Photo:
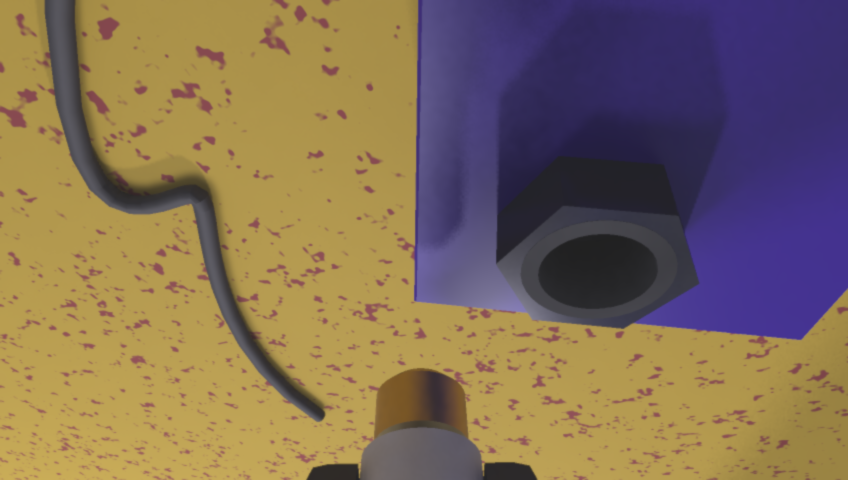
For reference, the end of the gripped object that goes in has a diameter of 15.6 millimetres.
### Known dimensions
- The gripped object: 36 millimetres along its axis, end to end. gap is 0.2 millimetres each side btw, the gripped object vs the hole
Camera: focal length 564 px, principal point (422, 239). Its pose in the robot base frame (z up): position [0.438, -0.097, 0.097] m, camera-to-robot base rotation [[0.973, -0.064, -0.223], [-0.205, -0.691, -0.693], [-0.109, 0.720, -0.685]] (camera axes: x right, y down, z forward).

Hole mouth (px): (596, 273)
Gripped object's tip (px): (420, 387)
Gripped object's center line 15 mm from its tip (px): (421, 467)
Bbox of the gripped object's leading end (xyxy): [390, 368, 451, 404]
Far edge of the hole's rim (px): (589, 308)
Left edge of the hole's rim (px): (538, 272)
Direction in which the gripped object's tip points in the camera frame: [-0.01, -0.64, 0.77]
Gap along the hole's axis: 3.1 mm
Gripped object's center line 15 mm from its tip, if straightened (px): (410, 471)
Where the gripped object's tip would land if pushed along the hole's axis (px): (422, 372)
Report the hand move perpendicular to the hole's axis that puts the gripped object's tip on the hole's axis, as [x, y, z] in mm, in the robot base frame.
[30.1, 25.1, 0.0]
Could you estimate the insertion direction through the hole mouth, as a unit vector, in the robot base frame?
[0.00, 0.00, -1.00]
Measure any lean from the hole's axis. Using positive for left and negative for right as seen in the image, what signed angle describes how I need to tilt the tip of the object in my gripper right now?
-7.3°
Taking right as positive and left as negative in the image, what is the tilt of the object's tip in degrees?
-7.3°
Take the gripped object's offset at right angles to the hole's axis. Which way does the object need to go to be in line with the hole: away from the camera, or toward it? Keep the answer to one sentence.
It needs to go toward the camera.
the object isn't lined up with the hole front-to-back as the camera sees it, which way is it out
back, away from the camera
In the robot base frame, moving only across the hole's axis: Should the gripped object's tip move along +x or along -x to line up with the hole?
+x
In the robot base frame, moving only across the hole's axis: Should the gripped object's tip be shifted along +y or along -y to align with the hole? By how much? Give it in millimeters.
+y, 25.1 mm
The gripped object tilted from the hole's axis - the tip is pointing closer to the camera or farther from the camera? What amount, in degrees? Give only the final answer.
Farther, 6.3°
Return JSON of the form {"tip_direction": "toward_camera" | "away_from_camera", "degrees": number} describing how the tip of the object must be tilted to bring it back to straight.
{"tip_direction": "toward_camera", "degrees": 6.3}
